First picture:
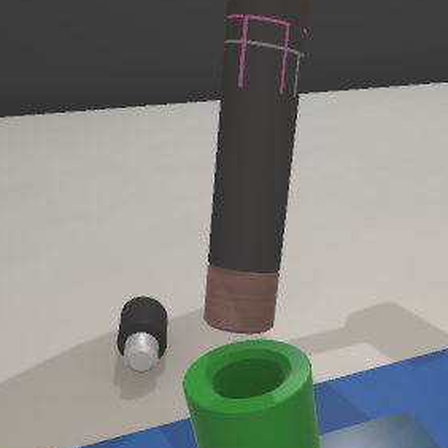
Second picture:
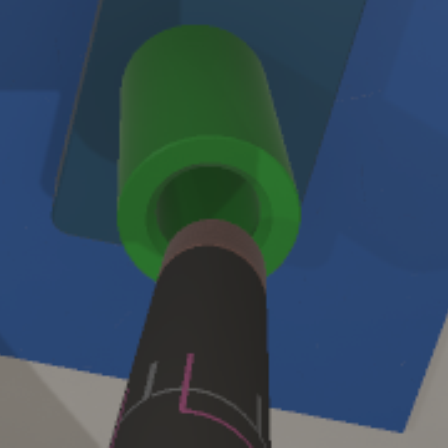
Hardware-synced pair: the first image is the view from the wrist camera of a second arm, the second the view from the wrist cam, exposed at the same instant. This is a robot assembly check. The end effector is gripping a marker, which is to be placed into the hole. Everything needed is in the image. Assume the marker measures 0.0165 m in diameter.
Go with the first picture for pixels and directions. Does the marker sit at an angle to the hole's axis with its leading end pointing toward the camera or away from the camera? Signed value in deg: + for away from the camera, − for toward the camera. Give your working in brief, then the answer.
If it were straight, the marker would be seen about 61° from end-on
It's seen about 75° from end-on
Its back end leans 75 - 61 = 14° away from the camera, so its leading end points toward the camera
Answer: -14

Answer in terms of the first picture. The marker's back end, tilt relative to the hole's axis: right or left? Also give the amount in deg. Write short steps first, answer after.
Leading end at (238, 325)
50 mm back along its center line: (259, 101)
If it were straight, that would be at (199, 104)
The difference has a component of 62.1 px right
At about 4.91 px/mm, that's 62.1 / 4.91 = 12.6 mm
Its back end leans asin(12.6 / 50) = 15° that way, so its leading end points left
Answer: 15° right
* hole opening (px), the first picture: (247, 372)
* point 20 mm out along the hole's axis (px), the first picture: (234, 301)
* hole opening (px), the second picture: (209, 219)
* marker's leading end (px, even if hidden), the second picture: (214, 270)
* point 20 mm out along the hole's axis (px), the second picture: (218, 297)
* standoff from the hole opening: 13.4 mm
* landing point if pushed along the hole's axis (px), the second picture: (208, 219)
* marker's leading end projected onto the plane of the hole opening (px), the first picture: (246, 372)

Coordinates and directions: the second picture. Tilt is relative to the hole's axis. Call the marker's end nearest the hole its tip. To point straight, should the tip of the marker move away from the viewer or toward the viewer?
toward

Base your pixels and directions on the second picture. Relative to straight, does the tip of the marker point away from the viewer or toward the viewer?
away
